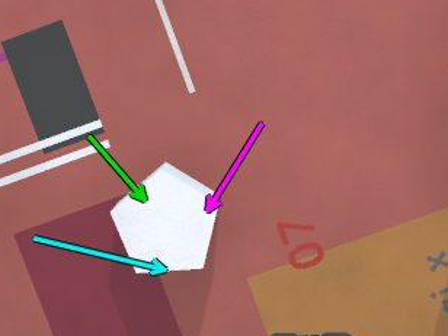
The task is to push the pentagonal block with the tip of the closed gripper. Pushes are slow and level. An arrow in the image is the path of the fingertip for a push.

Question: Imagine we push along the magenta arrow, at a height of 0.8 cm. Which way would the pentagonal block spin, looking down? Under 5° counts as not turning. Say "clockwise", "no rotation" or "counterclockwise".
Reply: clockwise
